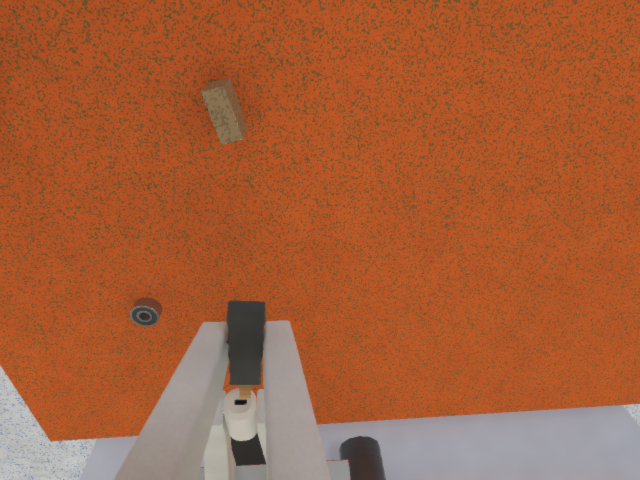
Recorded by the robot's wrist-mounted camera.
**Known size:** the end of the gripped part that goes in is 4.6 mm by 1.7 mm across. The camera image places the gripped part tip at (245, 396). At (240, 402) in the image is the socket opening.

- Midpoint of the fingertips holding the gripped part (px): (247, 340)
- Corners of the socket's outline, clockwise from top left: (234, 399), (246, 399), (246, 404), (234, 405)
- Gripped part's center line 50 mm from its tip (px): (246, 332)
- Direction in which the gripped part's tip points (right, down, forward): [-0.14, 0.70, 0.70]
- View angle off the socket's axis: 23°
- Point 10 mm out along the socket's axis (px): (239, 392)
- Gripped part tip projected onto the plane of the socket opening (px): (246, 405)
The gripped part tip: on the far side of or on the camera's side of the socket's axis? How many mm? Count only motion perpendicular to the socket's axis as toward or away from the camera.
Camera's side, 2 mm
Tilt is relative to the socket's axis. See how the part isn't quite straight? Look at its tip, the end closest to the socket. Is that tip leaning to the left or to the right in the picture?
Left
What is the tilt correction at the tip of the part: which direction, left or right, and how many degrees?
Right, 4°
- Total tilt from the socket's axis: 4°
